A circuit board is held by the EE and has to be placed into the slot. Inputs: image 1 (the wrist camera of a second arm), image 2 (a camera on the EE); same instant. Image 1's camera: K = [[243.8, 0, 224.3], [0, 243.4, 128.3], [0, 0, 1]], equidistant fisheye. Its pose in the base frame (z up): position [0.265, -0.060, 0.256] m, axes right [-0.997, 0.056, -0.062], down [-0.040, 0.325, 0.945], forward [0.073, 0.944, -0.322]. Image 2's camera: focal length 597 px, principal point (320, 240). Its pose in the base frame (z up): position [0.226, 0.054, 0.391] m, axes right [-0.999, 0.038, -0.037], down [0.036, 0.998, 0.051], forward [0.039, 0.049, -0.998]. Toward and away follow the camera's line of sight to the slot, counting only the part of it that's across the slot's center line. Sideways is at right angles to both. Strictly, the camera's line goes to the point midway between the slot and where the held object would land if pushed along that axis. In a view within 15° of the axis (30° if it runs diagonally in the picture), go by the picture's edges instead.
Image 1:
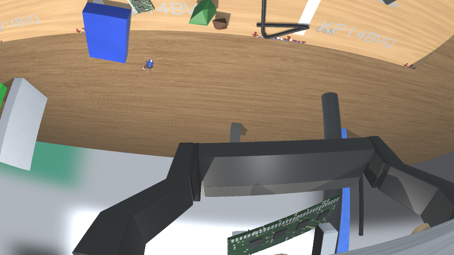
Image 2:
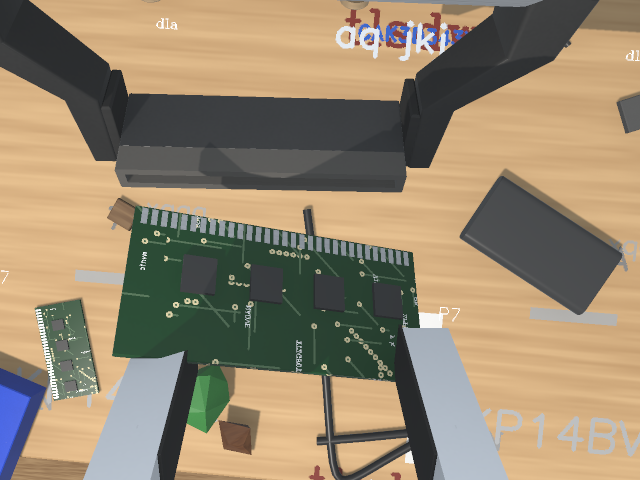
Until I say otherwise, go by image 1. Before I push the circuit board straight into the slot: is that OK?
Not yet. Twist the circuit board 18 deg counterclockwise, as seen from its rear end. Shift the circuit board 7.2 mm left and 2.7 mm away from the camera. Then guide it straight in.
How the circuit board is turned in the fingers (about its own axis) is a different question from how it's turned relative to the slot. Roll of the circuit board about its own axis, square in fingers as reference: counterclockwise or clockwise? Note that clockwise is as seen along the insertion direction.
clockwise
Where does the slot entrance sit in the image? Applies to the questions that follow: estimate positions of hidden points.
(283, 186)
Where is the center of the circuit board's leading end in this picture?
(290, 216)
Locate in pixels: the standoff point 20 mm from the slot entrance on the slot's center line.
(277, 210)
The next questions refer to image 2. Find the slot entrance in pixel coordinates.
(262, 181)
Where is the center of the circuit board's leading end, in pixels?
(283, 231)
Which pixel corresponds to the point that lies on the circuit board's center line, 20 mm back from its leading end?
(282, 316)
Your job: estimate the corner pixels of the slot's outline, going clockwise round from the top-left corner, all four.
(124, 174), (397, 180), (395, 187), (127, 182)
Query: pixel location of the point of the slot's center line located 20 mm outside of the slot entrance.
(259, 253)
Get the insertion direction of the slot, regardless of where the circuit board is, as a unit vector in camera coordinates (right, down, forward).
[-0.01, -0.87, 0.49]
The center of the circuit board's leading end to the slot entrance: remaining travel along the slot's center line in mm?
17.4 mm
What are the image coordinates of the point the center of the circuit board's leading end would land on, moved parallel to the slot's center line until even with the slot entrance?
(285, 168)
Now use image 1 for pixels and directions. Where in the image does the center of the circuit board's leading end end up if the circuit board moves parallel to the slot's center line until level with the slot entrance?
(298, 196)
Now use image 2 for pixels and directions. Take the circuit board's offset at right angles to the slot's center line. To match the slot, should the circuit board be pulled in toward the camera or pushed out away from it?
Pushed out
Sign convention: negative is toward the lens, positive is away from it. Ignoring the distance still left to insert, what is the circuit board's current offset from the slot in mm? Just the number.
-5.7
